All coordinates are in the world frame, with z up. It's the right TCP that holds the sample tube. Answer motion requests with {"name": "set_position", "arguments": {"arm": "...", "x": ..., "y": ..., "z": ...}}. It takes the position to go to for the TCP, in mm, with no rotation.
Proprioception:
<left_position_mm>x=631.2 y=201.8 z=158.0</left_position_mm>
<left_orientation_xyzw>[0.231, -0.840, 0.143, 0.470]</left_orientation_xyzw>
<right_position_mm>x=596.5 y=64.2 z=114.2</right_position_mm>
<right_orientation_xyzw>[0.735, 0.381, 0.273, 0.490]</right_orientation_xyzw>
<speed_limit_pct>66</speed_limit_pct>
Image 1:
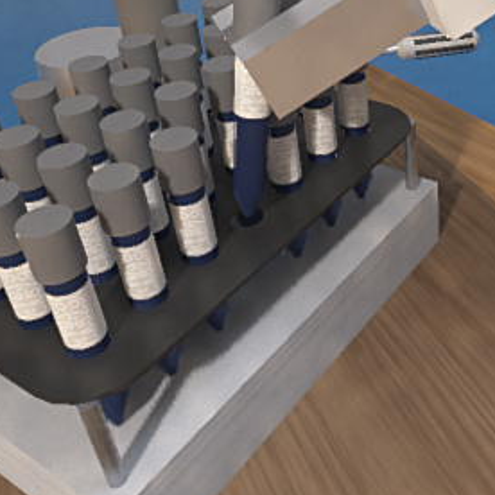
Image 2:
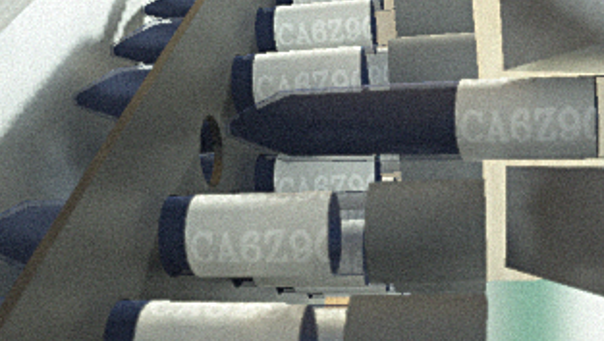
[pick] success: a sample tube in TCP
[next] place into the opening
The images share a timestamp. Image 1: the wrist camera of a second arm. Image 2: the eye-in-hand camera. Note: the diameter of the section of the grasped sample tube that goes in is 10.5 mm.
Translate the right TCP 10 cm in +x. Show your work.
Now at x=596.5 y=64.2 z=114.2
Move by x=100.0 y=0.0 z=0.0
x: 596.5 + 100.0 = 696.5
y: 64.2 + 0.0 = 64.2
z: 114.2 + 0.0 = 114.2
=> {"name": "set_position", "arguments": {"arm": "right", "x": 696.5, "y": 64.2, "z": 114.2}}
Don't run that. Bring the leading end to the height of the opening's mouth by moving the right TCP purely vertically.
{"name": "set_position", "arguments": {"arm": "right", "x": 596.5, "y": 64.2, "z": 111.3}}
